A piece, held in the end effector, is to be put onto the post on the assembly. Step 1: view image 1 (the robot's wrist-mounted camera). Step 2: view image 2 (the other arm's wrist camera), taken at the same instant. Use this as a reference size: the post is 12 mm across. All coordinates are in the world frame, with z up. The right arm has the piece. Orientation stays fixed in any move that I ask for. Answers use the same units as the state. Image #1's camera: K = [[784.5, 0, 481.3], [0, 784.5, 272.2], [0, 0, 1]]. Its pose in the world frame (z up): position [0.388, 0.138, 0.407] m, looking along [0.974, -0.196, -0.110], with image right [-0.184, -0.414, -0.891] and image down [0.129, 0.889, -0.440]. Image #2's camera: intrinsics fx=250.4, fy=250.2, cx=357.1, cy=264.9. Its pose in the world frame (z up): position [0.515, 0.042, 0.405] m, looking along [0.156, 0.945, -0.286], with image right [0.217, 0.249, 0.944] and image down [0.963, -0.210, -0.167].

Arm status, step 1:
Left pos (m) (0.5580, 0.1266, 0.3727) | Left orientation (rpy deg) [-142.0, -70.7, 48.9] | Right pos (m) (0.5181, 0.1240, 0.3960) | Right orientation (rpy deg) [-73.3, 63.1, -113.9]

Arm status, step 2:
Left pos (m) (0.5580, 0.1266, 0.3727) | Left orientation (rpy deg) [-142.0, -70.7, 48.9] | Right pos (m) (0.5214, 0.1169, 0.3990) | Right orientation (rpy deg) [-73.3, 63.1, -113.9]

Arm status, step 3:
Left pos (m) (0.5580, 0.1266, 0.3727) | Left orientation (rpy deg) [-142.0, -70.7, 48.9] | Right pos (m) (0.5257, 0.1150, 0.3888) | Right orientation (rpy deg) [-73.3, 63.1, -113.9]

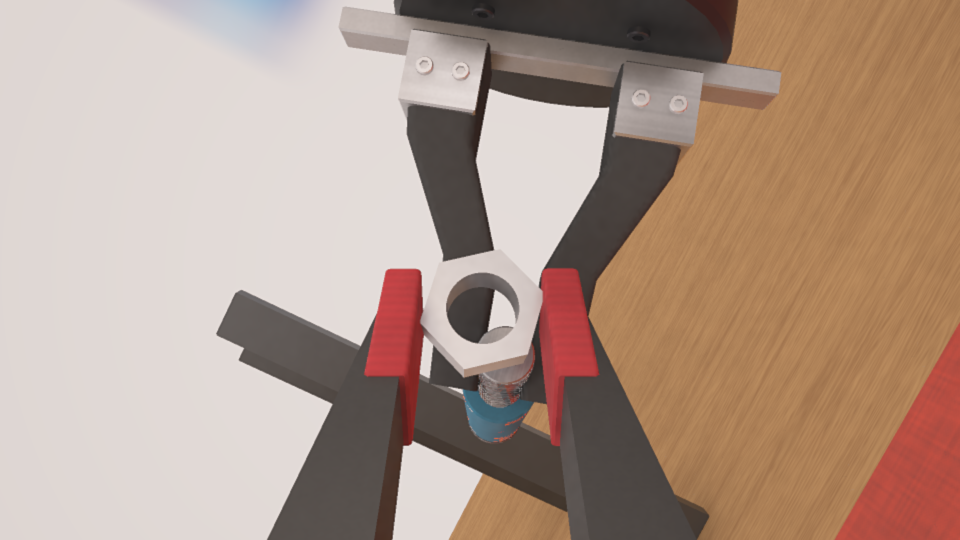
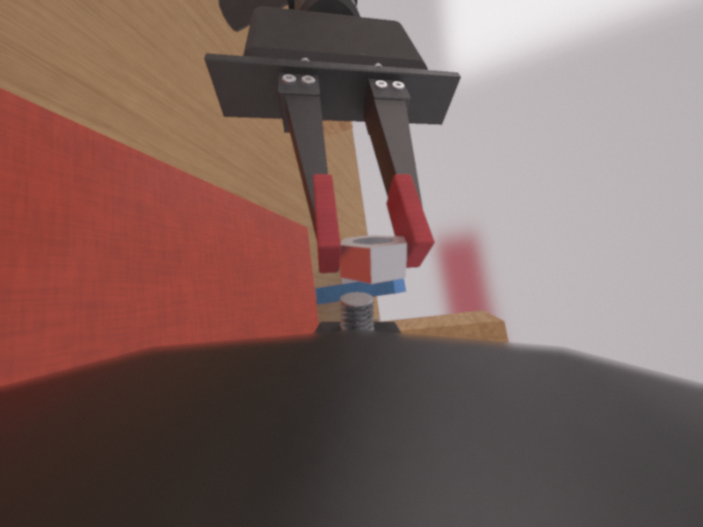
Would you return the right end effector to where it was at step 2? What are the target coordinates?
(0.5214, 0.1169, 0.3990)
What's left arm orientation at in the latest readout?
[-142.0, -70.7, 48.9]
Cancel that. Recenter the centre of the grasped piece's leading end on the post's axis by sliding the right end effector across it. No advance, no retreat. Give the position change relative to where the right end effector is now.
(-0.0015, 0.0023, -0.0061)
